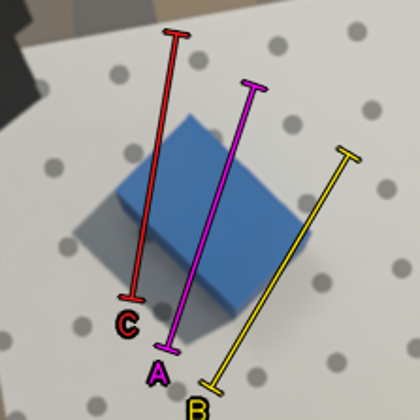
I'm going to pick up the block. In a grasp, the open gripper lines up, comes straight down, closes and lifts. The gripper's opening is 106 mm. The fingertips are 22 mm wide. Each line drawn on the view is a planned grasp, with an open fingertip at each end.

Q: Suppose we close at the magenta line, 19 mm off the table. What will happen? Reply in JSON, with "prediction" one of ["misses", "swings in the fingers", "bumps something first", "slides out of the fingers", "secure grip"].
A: {"prediction": "secure grip"}
